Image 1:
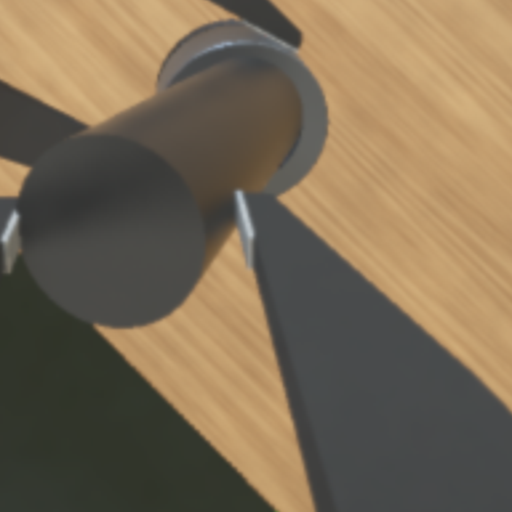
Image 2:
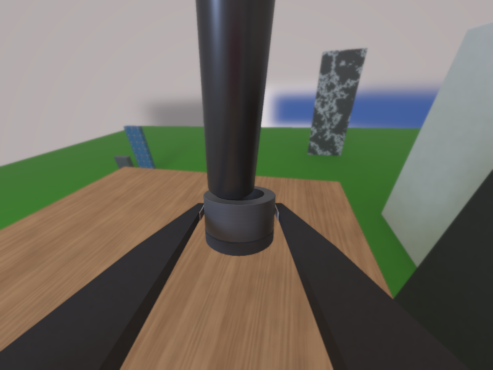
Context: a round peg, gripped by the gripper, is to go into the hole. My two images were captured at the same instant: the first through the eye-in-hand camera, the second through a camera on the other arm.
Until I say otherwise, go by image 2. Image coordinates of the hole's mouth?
(239, 192)
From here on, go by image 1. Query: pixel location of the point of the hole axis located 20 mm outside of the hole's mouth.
(251, 154)
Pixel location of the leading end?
(245, 112)
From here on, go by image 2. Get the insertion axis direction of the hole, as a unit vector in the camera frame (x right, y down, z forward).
[-0.01, 0.97, 0.23]
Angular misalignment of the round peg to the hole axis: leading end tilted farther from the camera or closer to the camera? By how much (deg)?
farther, 20°
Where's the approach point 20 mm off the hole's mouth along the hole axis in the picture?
(239, 161)
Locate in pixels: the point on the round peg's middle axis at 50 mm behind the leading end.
(233, 94)
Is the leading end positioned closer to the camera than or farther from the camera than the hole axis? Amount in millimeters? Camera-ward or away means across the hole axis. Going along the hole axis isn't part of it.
closer, 2.3 mm
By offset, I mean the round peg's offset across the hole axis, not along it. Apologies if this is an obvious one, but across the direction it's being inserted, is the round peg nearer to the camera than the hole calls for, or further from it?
nearer
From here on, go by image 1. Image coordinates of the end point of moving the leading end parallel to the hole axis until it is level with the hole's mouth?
(243, 105)
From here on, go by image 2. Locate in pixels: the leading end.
(231, 184)
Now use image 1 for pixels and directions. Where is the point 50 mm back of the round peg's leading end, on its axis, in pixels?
(187, 163)
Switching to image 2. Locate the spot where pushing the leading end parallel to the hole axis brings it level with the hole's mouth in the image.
(231, 194)
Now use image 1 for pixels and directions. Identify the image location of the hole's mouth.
(242, 126)
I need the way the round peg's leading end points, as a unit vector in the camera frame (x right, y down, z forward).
[0.30, -0.18, 0.94]
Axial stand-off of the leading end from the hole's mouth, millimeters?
5.9 mm
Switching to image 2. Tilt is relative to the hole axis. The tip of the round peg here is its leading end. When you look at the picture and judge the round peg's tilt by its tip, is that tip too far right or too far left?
The tip is too far left.
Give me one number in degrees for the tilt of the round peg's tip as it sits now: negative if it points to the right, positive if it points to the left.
+2°
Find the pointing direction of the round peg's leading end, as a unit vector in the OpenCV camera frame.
[-0.07, 0.83, 0.55]
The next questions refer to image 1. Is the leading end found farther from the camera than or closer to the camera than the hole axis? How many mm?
closer, 5.4 mm
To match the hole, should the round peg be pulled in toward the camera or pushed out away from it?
Pushed out
